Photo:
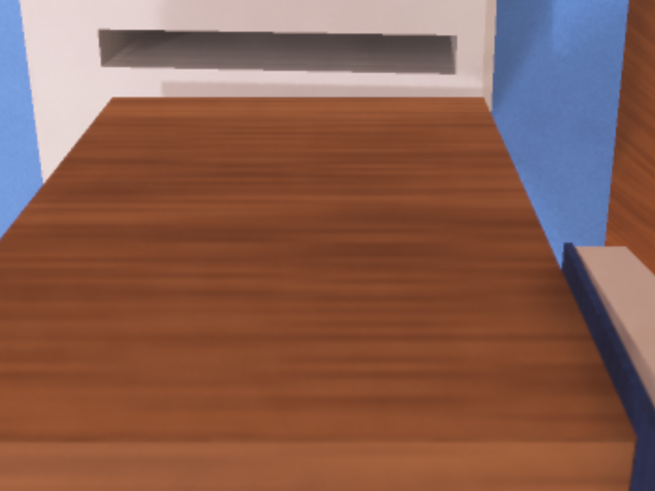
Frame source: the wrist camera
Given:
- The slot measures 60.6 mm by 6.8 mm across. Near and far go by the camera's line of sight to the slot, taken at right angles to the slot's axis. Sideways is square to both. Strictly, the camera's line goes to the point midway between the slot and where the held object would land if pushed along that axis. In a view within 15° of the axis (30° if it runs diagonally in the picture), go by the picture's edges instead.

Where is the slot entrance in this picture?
(274, 51)

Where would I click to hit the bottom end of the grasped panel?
(298, 111)

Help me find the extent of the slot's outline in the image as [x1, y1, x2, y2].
[97, 29, 457, 74]

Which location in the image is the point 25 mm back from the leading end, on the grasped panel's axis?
(286, 184)

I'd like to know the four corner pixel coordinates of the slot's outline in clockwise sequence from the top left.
(97, 29), (457, 35), (455, 74), (101, 67)

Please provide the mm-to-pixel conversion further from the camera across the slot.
5.6

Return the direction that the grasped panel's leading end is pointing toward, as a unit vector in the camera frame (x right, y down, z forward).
[0.00, -0.30, 0.95]

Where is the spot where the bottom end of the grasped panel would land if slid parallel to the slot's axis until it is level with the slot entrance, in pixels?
(305, 94)

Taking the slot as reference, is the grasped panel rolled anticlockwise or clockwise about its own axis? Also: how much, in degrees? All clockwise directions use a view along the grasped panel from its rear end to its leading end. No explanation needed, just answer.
0.4° clockwise

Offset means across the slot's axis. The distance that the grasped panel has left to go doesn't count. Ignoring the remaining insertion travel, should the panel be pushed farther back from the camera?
No.

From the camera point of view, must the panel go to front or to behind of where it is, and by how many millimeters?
To front, 4.5 mm

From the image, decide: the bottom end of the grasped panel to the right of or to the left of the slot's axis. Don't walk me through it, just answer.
right

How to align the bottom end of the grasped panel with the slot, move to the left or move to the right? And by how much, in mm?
7.8 mm left

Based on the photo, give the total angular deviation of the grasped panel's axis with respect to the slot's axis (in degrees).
4.8
